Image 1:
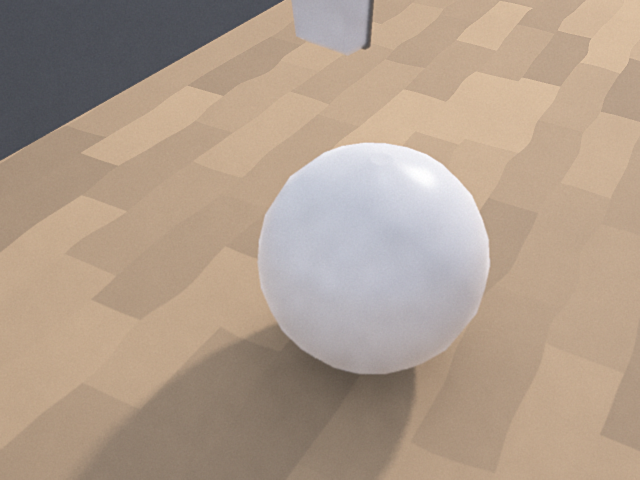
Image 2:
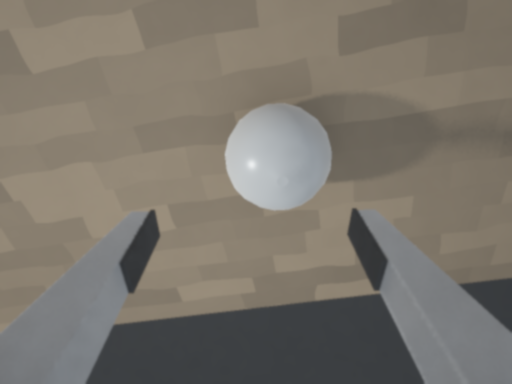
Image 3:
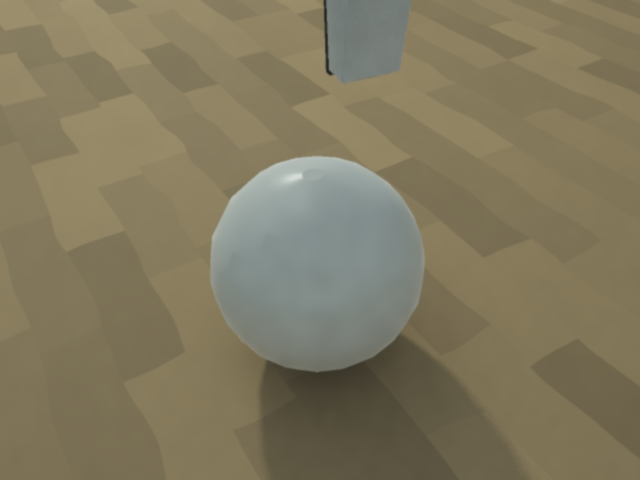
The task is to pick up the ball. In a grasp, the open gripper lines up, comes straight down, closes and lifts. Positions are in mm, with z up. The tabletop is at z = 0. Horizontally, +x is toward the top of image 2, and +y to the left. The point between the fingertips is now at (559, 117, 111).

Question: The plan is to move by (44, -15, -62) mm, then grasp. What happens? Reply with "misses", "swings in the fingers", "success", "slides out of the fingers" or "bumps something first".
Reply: misses
